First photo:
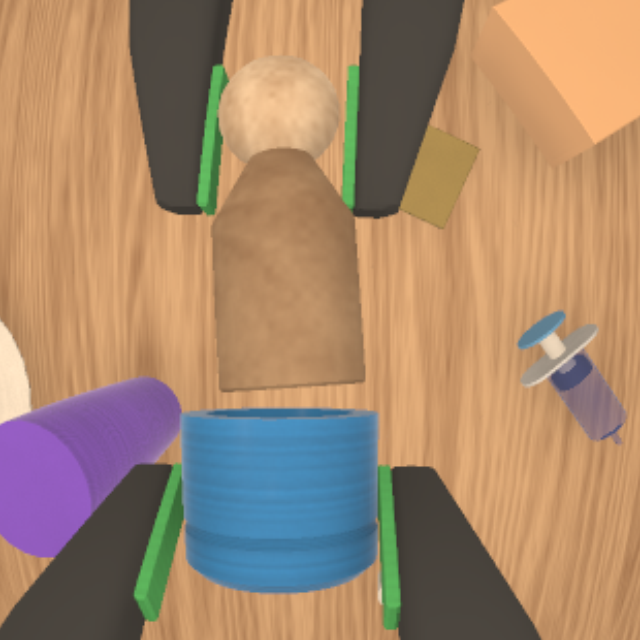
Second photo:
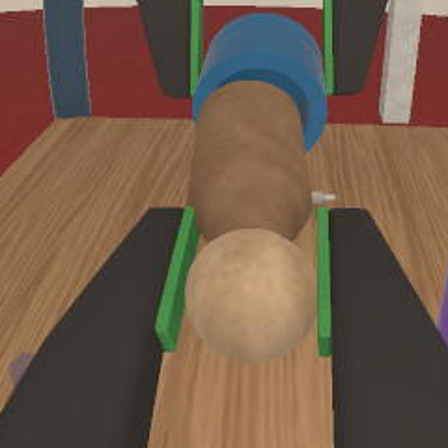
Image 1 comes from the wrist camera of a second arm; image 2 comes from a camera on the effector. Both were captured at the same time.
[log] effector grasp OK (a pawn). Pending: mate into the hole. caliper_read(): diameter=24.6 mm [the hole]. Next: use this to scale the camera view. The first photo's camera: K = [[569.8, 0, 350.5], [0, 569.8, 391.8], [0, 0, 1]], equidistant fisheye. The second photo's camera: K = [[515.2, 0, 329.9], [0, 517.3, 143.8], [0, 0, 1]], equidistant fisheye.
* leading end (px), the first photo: [292, 387]
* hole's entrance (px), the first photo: [279, 412]
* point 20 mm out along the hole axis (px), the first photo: [279, 292]
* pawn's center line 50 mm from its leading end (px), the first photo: [278, 109]
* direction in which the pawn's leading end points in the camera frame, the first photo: [0.07, 1.00, 0.02]
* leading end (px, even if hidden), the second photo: [249, 124]
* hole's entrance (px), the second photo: [259, 113]
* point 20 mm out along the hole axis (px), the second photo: [254, 165]
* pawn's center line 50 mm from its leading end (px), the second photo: [252, 299]
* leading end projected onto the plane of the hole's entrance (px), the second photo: [250, 115]
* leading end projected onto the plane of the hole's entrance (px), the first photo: [292, 412]

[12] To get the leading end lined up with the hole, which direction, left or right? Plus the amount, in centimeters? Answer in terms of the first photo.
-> left, 0.2 cm

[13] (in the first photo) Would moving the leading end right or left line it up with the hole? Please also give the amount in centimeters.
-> left, 0.2 cm

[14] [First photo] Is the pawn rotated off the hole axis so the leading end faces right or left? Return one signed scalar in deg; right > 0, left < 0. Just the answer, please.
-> 3.7

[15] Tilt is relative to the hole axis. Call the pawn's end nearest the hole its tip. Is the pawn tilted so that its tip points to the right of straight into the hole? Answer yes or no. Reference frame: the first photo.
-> yes

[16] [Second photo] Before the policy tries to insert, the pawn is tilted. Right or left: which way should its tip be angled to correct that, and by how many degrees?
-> Right, 3.8 degrees

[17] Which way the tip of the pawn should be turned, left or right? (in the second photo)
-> It should be turned to the right.
